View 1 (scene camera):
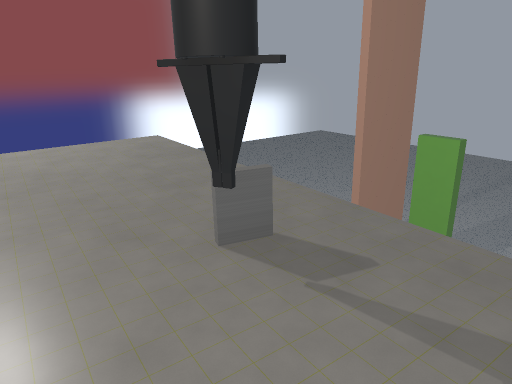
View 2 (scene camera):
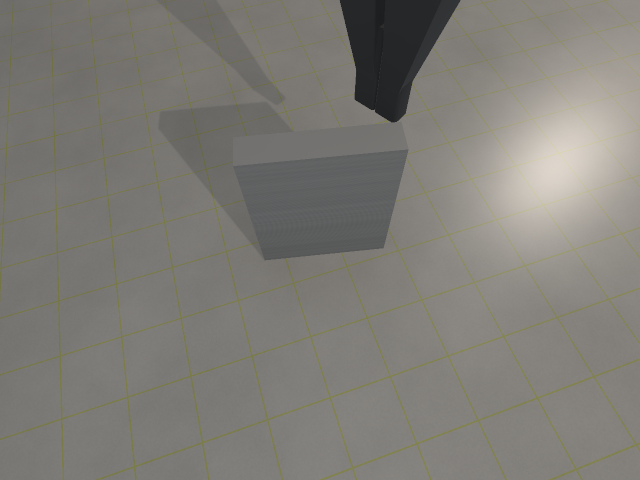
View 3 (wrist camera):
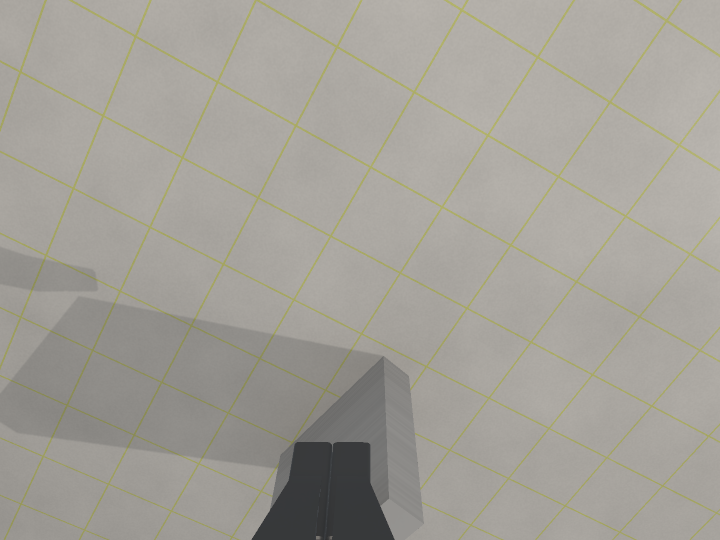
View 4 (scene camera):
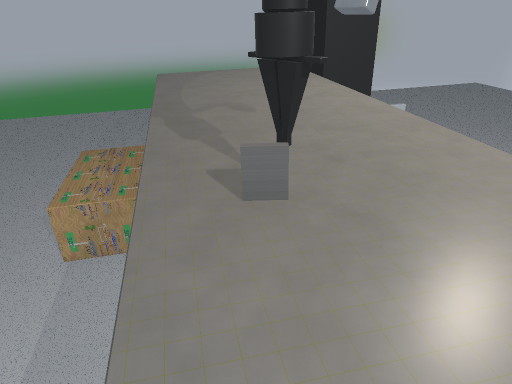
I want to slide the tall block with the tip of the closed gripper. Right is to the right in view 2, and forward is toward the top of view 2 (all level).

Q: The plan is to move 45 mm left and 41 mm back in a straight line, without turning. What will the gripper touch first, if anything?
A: The tall block
